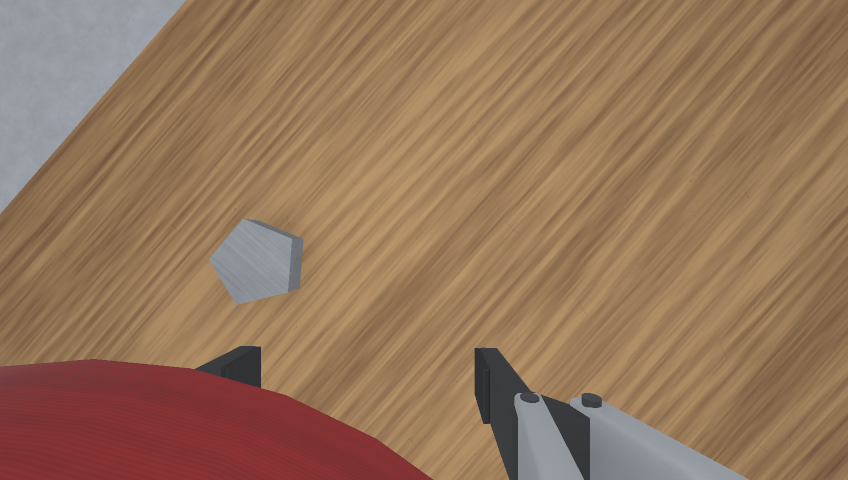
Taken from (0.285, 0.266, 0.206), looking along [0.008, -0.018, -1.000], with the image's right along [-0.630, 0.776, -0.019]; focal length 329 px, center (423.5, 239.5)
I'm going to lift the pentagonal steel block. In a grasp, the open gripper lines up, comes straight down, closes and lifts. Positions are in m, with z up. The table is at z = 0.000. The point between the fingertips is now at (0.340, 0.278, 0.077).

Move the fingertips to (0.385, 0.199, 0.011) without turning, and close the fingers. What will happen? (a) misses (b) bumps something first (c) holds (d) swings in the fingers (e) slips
c

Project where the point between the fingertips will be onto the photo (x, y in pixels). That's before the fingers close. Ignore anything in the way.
(238, 300)

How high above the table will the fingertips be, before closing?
0.011 m

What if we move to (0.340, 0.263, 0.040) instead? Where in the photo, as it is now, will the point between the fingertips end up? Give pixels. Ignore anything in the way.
(358, 322)
